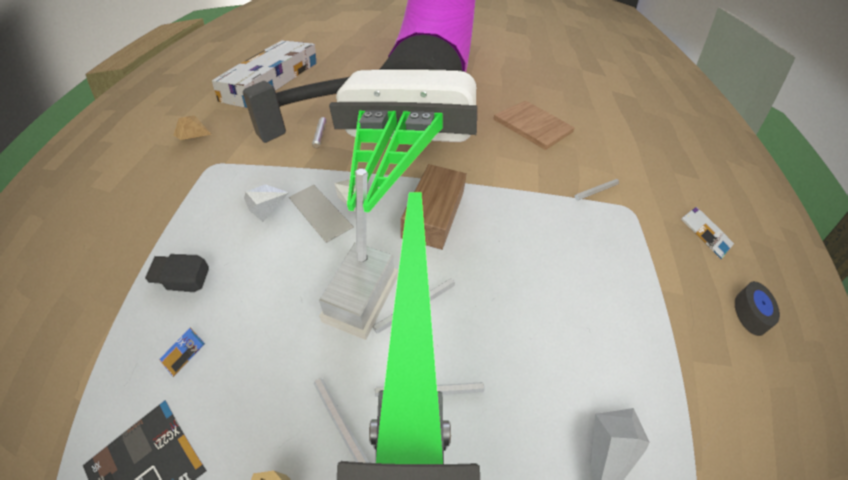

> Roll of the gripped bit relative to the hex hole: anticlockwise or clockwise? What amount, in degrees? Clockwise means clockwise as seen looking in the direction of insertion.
Can't tell exactly from this view: probably between 1° anticlockwise and 30° anticlockwise. A closer look or another angle would help.
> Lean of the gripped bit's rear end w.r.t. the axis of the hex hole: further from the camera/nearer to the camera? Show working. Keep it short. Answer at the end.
If it were straight, the gripped bit would be seen about 38° from end-on
It's seen about 46° from end-on
Its rear end leans 46 - 38 = 8° further from the camera, so its leading end points nearer to the camera
Final answer: Further
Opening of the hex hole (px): (362, 257)
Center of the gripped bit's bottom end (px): (361, 258)
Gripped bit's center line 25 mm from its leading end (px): (361, 227)
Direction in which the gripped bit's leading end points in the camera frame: [-0.10, 0.75, 0.65]
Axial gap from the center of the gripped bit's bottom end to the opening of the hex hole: 0.6 mm
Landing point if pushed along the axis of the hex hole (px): (361, 259)
